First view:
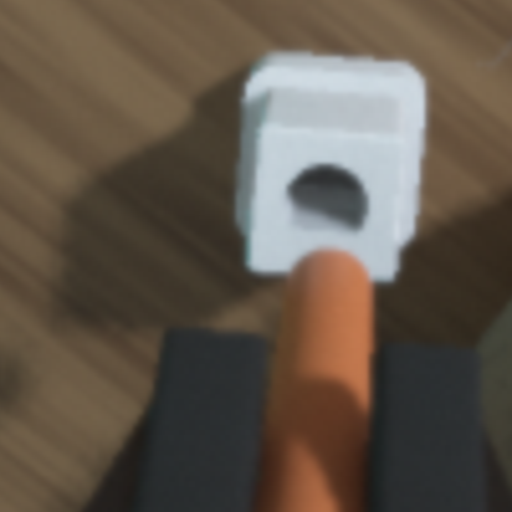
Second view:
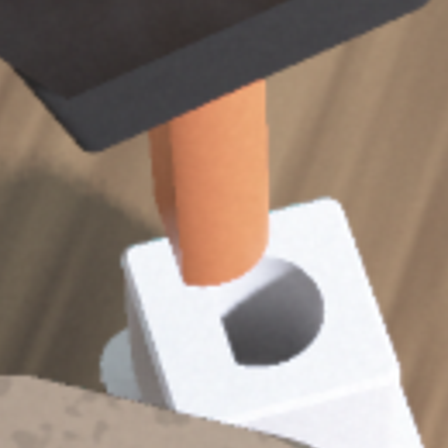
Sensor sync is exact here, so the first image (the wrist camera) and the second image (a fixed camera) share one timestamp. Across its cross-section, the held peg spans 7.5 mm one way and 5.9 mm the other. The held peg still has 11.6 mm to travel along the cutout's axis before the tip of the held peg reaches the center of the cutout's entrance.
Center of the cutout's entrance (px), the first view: (325, 205)
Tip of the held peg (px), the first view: (328, 289)
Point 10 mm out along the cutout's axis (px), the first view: (321, 246)
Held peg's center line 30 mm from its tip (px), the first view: (313, 459)
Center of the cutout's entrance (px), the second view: (258, 310)
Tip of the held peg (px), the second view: (204, 231)
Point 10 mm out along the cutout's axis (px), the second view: (254, 220)
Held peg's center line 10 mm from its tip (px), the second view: (197, 132)
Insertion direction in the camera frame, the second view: [-0.07, 0.52, 0.85]
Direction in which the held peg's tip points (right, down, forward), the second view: [-0.07, 0.52, 0.85]
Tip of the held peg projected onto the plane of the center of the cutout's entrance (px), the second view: (211, 336)
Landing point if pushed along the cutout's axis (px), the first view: (332, 240)
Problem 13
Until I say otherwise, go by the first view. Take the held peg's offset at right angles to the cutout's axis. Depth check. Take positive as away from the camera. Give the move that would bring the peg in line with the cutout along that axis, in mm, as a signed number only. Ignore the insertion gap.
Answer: -3
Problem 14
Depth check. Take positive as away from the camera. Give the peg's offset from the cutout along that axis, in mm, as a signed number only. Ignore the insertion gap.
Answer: +3
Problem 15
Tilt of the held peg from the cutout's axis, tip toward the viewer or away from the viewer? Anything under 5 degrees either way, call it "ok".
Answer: ok
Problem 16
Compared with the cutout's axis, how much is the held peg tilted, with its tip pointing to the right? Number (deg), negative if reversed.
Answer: 0
